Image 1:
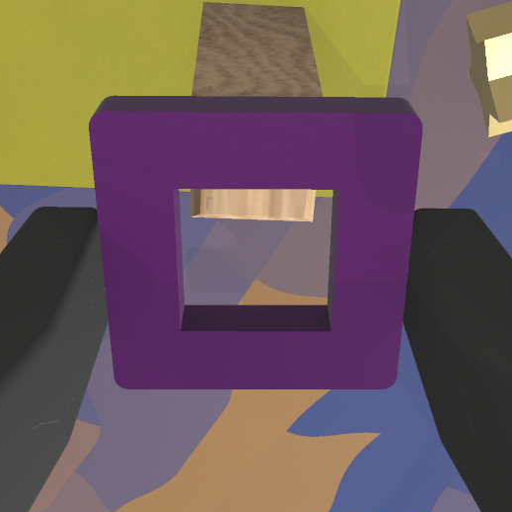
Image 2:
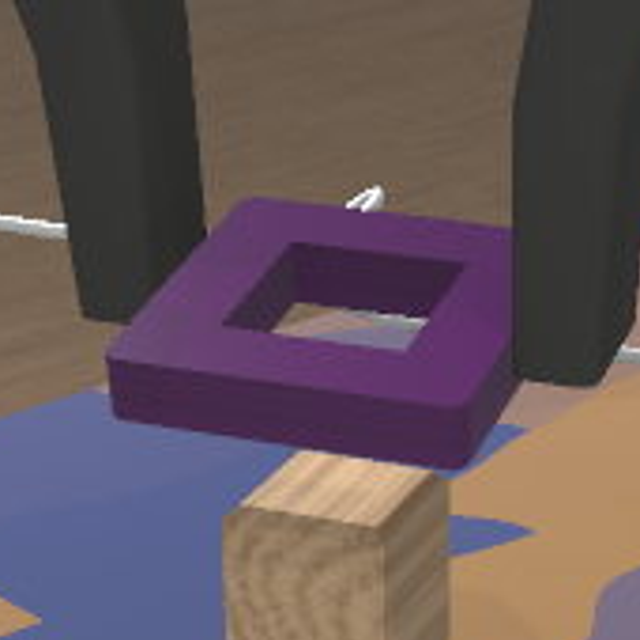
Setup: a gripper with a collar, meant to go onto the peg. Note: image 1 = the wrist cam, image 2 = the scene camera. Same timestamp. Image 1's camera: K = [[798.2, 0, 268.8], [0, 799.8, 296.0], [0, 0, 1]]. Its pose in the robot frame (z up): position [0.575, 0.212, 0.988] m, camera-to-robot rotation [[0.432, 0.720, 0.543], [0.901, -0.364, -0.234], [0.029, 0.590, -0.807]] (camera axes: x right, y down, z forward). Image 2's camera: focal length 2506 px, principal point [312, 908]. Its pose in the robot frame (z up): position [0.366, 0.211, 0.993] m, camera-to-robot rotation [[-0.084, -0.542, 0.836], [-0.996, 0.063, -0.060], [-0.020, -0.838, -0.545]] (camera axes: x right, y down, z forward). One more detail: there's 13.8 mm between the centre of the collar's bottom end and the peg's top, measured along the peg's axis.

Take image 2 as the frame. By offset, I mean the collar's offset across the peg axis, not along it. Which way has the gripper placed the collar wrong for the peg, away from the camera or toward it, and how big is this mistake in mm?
Away from the camera, 4 mm.

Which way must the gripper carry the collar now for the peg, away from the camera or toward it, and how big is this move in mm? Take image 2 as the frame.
Toward the camera, 4 mm.

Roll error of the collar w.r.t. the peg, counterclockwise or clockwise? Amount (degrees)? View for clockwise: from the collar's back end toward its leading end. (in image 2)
counterclockwise, 2.8 deg

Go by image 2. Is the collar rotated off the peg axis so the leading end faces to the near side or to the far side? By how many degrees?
far side, 7.1 deg

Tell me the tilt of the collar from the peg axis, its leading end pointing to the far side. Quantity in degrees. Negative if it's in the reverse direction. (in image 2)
7.1

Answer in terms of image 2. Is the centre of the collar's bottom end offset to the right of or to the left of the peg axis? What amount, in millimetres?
right, 1 mm
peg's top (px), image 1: [255, 168]
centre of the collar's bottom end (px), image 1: [256, 239]
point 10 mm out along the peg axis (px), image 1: [256, 201]
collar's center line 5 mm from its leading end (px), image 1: [256, 255]
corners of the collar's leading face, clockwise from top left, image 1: [97, 94], [413, 96], [388, 360], [122, 360]
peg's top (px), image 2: [337, 487]
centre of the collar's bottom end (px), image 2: [348, 356]
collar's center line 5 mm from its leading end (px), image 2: [347, 315]
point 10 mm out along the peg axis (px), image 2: [336, 402]
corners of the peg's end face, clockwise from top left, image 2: [240, 503], [301, 449], [432, 470], [375, 526]
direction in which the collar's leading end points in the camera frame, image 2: [0.05, 0.76, 0.64]
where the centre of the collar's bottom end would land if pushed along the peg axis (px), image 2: [350, 473]
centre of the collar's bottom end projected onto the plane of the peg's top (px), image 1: [254, 192]
